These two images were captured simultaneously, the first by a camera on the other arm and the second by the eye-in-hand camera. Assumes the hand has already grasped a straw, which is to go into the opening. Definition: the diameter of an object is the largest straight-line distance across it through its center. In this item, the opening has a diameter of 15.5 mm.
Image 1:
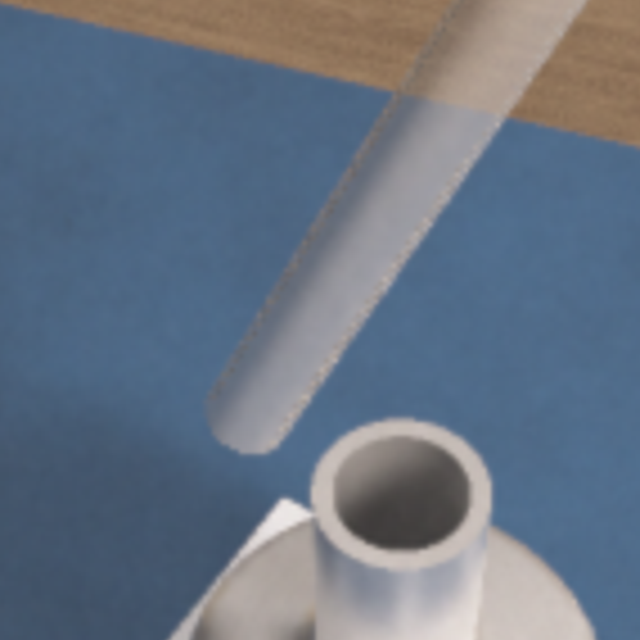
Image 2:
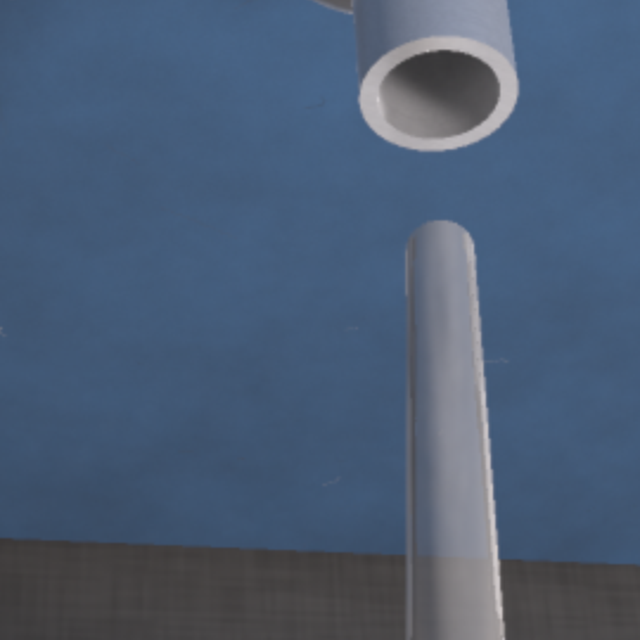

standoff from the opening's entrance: 10.9 mm
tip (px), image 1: (243, 418)
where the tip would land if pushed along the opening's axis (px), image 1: (248, 478)
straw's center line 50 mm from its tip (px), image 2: (448, 469)
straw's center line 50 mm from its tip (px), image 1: (466, 79)
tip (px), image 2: (440, 251)
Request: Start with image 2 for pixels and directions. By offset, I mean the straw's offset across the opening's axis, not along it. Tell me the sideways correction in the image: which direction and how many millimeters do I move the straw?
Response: Right, 1.9 mm
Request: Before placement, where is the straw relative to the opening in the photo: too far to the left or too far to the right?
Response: It's too far to the left.
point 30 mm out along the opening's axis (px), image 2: (458, 289)
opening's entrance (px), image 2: (438, 96)
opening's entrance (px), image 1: (401, 492)
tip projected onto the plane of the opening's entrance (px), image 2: (433, 186)
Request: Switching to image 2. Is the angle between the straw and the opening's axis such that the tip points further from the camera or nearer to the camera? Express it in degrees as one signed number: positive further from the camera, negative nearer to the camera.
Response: 25
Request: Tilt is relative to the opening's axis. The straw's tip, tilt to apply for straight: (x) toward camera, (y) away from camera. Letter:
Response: x
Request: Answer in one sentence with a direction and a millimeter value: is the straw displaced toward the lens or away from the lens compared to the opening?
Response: It is displaced 17.0 mm away from the lens.
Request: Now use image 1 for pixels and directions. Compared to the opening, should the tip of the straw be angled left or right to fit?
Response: Right.
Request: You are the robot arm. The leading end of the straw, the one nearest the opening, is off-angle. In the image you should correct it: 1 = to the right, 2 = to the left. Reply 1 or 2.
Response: 1
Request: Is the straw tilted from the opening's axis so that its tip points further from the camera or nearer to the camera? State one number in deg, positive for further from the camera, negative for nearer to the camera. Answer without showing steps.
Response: -1
